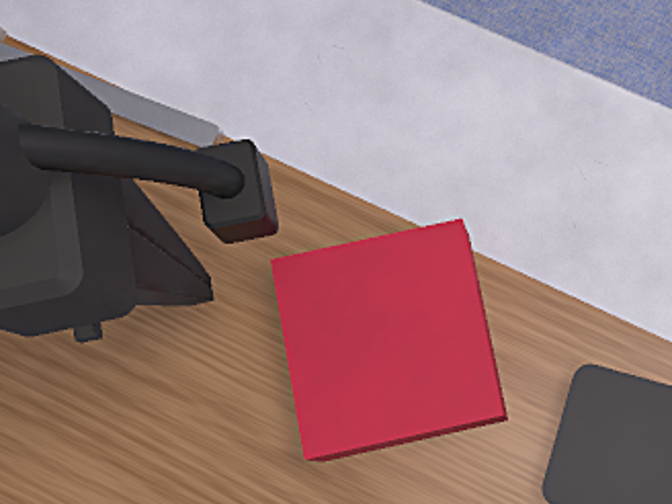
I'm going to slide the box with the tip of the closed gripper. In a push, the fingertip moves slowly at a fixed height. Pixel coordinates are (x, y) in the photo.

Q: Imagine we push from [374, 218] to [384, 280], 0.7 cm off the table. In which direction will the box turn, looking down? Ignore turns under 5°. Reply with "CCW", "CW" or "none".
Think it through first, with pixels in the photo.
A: In the photo, it goes mostly down.
The center of mass is at [391, 341]. Projected to the push's height, it's at [395, 344].
The push's line passes through the center of mass.
Pushing down, through the center of mass, slides it with almost no turn.
Answer: none
